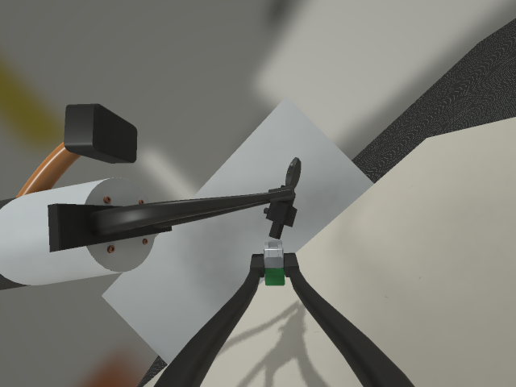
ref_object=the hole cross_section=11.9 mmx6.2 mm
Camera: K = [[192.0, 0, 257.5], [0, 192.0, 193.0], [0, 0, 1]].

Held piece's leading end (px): (274, 238)
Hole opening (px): (273, 244)
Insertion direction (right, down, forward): [0.05, 1.00, 0.06]
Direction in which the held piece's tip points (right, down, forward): [-0.30, 0.94, -0.15]
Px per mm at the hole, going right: 1.5
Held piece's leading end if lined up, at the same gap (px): (272, 240)
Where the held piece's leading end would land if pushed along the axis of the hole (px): (274, 241)
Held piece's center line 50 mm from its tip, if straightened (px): (271, 166)

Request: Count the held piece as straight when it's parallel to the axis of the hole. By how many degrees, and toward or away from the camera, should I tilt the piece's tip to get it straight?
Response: 14 degrees, away from the camera.

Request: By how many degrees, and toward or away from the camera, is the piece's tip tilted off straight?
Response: 14 degrees, toward the camera.

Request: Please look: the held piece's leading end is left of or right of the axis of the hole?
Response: Right

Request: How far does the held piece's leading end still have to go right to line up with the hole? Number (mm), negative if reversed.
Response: -1.2

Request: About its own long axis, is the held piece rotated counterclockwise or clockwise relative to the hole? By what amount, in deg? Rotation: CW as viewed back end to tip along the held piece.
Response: Can't tell exactly from this view: somewhere between 49° clockwise and 17° clockwise. I'd look again from closer, or from another side.

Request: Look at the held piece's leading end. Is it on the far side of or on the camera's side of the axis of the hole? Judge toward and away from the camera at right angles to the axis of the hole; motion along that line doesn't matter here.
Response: Far side

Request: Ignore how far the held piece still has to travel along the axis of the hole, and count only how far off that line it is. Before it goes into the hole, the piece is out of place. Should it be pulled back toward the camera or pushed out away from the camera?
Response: Pulled back

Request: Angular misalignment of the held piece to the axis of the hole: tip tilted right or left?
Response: Left
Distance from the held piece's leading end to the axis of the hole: 6.2 mm
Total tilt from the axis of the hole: 24°
